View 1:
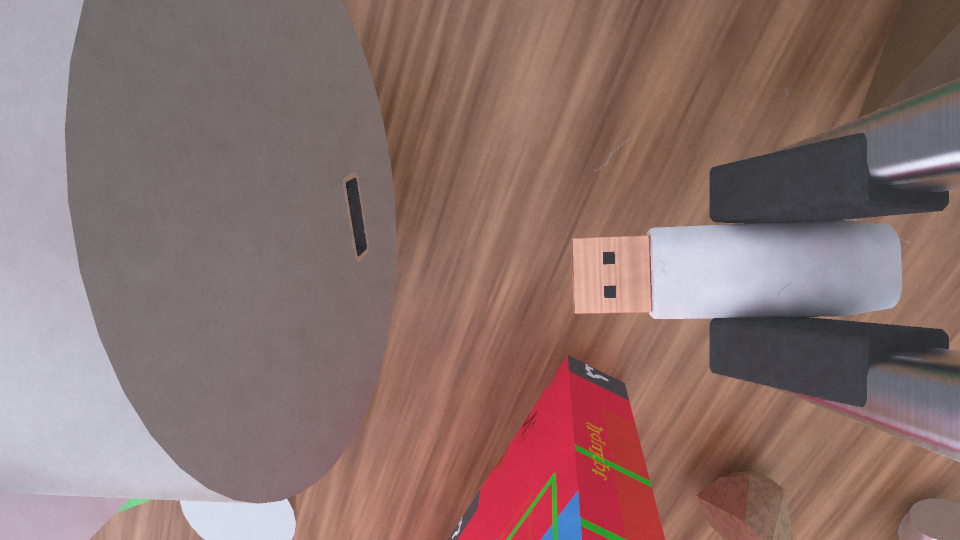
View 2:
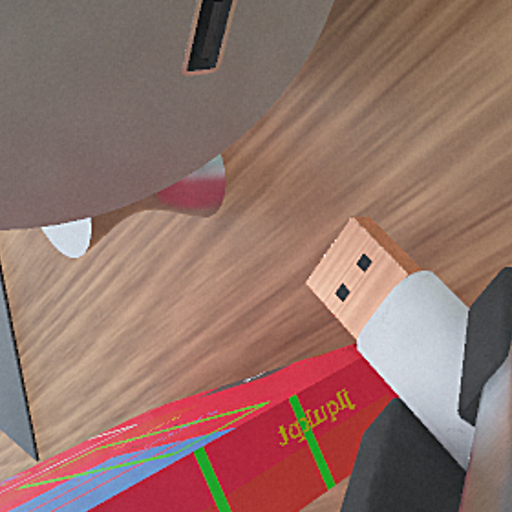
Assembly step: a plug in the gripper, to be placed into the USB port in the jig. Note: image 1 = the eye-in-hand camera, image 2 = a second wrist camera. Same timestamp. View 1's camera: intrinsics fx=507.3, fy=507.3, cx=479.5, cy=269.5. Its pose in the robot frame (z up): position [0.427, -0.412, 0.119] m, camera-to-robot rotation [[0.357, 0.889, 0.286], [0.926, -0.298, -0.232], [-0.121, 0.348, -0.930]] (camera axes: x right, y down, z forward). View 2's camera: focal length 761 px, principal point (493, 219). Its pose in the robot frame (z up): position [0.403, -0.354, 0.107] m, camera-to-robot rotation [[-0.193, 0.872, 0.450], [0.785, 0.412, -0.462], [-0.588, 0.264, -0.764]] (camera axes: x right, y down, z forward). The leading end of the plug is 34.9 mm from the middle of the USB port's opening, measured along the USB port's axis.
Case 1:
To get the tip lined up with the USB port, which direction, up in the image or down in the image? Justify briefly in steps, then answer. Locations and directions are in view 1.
Tip at (572, 275), USB port at (356, 217)
Gap along the axis ≈ 34.9 mm
Pushed straight in, it lands at (365, 280)
Its miss has a component of 63.6 px down in the image
Scale that way ≈ 5.95 px/mm
Offset = 63.6 / 5.95 = 10.7 mm
So: up

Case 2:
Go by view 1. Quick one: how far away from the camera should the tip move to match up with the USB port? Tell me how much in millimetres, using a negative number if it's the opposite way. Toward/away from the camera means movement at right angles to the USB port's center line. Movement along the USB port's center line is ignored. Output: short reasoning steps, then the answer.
View 1: tip at (572, 275), USB port at (356, 217)
View 2: tip at (337, 249), USB port at (209, 34)
Let g be the gap along the axis, d the offset away from view 1's camera, and s the offset downward in view 1
s ≈ 10.7 mm
In view 1 it looks 33.3 mm out along the axis: 0.93 g + 0.36 d - 0.02 s = 33.3
In view 2 it looks 8.6 mm across the axis (down is positive): -0.41 d + 0.91 s = 8.6
Solving: g = 35.0 mm, d = 2.8 mm
So: -2.8

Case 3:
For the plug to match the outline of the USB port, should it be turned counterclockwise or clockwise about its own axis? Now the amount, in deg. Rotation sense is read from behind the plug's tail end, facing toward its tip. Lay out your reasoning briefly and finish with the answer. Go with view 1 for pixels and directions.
Across its tip, its midline runs from (571, 238) to (573, 312)
Matched to the USB port, that would run from (571, 240) to (573, 309)
So it's rolled about 20° clockwise
So: counterclockwise, 20 degrees

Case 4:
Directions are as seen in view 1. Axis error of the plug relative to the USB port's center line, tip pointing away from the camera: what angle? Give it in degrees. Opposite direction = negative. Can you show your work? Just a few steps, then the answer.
If it were straight, the plug would be seen about 92° from end-on
It's seen about 90° from end-on
Its tail end leans 92 - 90 = 2° toward the camera, so its tip points away from the camera
So: 2

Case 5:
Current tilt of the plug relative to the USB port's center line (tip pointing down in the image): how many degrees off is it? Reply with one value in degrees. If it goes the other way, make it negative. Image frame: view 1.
1
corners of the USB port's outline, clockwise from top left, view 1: (345, 182), (356, 176), (367, 248), (357, 257)
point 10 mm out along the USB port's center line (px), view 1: (415, 214)
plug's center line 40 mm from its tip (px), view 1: (845, 267)
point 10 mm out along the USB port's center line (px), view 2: (250, 75)
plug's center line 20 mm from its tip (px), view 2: (433, 351)
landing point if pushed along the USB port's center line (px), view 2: (191, 96)

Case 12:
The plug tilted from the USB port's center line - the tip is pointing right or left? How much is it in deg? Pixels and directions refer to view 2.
0 degrees
